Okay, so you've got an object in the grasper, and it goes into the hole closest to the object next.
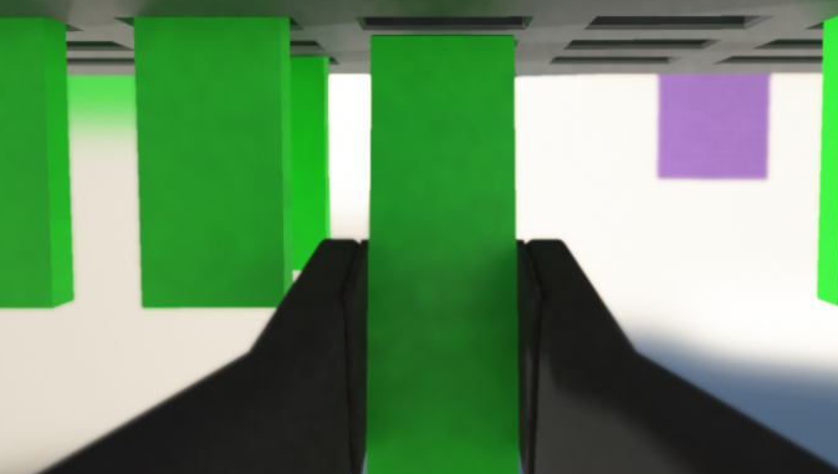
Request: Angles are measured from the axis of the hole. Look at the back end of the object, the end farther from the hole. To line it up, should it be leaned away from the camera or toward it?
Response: Away
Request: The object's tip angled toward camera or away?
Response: away
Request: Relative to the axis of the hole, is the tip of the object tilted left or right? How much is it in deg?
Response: 0 degrees
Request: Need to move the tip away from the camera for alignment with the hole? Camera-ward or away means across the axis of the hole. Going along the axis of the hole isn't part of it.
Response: no
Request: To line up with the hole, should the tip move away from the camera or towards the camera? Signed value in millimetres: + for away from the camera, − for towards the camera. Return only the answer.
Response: -1
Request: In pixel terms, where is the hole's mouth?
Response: [444, 23]
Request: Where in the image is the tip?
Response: [442, 41]
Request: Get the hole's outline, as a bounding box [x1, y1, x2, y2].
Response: [359, 17, 528, 29]
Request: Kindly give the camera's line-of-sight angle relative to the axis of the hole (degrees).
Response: 79 degrees
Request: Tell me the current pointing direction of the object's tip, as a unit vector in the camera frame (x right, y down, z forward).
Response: [0.00, -0.99, 0.10]
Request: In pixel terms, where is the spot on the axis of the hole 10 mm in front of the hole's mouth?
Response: [444, 113]
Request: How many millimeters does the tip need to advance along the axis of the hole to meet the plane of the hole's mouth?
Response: 2 mm
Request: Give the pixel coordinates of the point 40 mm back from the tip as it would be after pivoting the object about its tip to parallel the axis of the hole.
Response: [443, 386]
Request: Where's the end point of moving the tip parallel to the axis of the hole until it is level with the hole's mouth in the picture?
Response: [442, 26]
